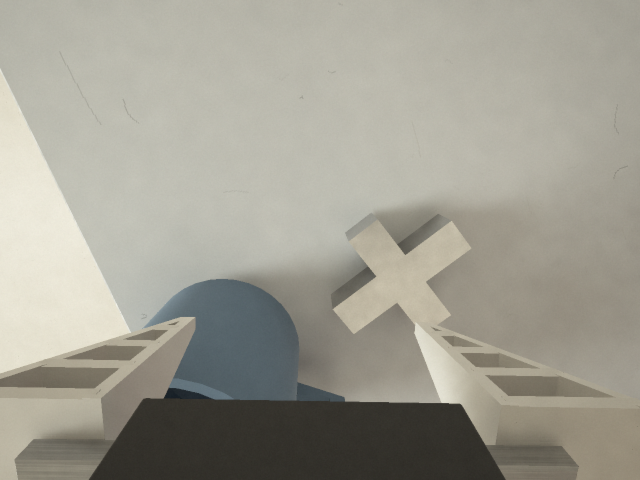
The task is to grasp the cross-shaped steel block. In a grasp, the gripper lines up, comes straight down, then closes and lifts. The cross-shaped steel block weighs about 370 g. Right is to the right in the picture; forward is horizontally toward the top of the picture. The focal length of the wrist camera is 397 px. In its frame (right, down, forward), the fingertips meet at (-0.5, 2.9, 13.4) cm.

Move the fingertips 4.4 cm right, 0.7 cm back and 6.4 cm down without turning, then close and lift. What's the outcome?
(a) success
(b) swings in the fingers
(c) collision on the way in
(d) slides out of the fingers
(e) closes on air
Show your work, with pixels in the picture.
Open fingertips: (322, 280) and (469, 284)
Their height above the table: 2.6 cm
Way in: clear.
Between the pads: nothing. They close 0.4 cm short of it.
Answer: e

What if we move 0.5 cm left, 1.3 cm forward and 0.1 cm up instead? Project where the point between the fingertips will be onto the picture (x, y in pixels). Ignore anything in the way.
(289, 288)

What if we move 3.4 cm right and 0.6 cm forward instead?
(406, 306)
